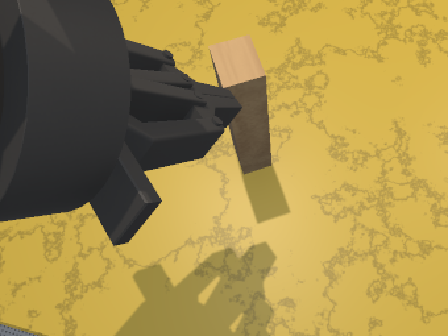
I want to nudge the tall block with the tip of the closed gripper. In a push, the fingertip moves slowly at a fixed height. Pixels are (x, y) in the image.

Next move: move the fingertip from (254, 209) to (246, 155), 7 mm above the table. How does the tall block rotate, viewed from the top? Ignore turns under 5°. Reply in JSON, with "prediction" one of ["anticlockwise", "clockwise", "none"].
{"prediction": "clockwise"}
